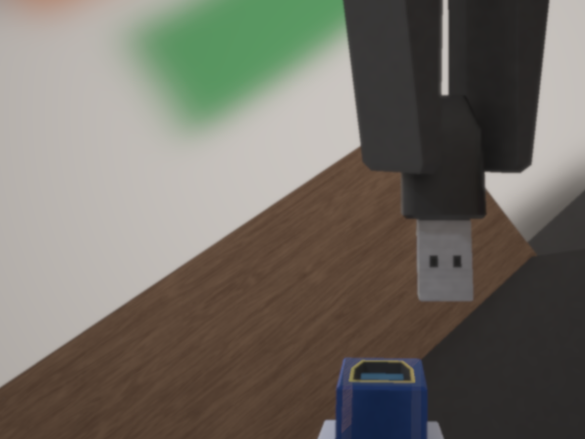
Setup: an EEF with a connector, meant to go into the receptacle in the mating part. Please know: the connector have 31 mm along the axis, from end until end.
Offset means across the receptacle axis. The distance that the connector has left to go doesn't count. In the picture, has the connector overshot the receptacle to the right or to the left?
It has overshot to the right.

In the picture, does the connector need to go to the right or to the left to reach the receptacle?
It needs to go to the left.

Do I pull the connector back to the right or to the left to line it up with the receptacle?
left
